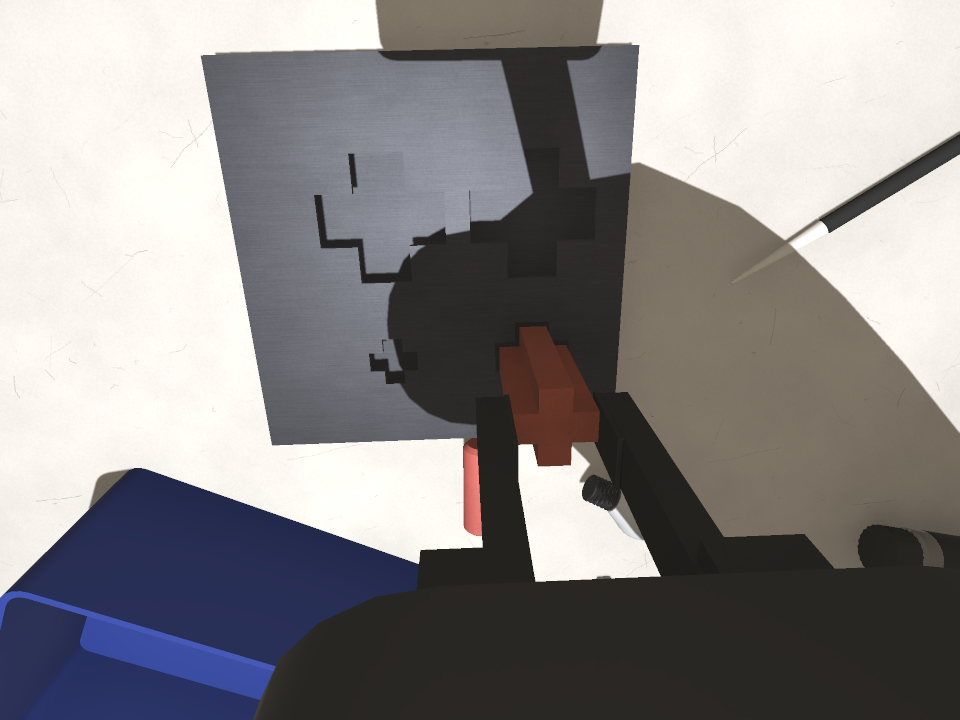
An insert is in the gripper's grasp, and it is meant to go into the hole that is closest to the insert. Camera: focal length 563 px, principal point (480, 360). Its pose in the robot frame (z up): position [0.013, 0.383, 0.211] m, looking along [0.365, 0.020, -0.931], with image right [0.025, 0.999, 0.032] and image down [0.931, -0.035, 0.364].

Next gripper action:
It's lined up and straight, so push it straight in.

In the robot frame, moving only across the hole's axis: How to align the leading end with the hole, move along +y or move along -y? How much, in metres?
0.0000 m

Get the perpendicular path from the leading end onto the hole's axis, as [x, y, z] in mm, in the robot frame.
[0.3, 0.0, 0.0]

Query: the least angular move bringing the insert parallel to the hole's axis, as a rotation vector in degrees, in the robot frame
[0, 0, 0]
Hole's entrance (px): (531, 357)
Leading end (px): (532, 358)
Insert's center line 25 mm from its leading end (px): (541, 385)
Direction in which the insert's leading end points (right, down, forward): [-0.03, -0.36, 0.93]
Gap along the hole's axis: 0.0018 m
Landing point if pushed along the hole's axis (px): (531, 356)
